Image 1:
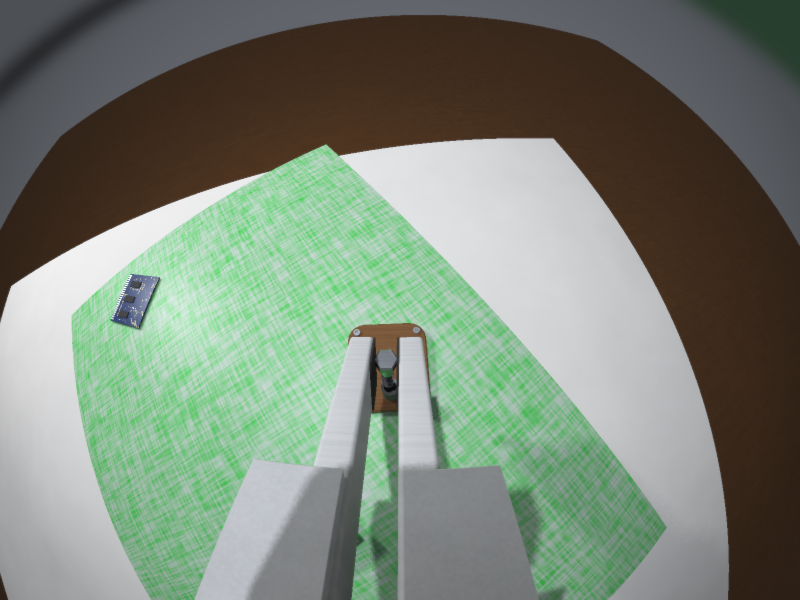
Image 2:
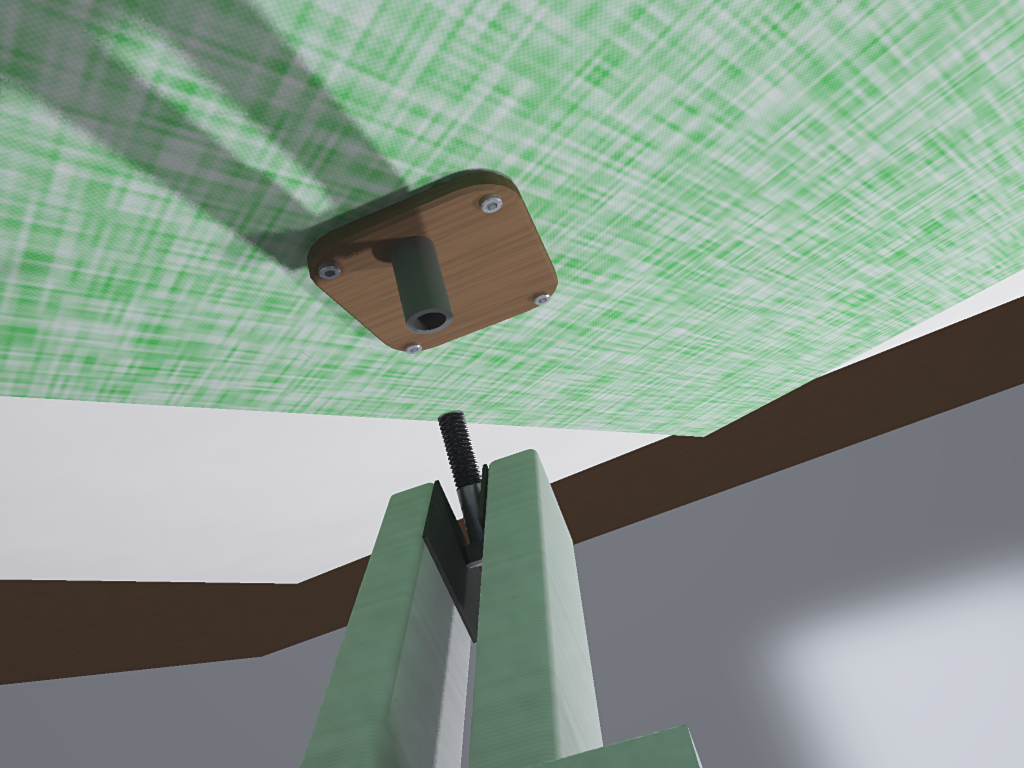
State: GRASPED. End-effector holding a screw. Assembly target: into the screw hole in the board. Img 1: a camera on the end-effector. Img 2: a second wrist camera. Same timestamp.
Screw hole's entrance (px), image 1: (390, 386)
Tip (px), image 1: (388, 382)
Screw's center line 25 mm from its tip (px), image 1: (386, 360)
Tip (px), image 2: (450, 415)
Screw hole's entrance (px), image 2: (430, 321)
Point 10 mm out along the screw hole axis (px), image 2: (441, 366)
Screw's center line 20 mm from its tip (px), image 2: (480, 525)
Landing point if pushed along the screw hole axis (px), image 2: (426, 315)
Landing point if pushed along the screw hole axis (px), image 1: (389, 391)
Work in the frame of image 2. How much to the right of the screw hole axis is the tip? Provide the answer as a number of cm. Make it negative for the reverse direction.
-0.05
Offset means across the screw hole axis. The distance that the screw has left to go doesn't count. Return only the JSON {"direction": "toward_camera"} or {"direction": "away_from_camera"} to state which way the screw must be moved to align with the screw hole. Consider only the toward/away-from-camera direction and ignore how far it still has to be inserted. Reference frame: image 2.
{"direction": "away_from_camera"}
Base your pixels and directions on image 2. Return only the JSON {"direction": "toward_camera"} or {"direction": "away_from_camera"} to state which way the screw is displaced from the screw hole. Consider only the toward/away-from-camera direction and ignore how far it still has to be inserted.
{"direction": "toward_camera"}
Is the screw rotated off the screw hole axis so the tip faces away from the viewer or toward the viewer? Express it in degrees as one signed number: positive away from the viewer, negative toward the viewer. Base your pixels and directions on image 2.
-6
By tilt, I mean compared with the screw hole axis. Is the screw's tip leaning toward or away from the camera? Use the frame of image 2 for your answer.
It's leaning toward the camera.
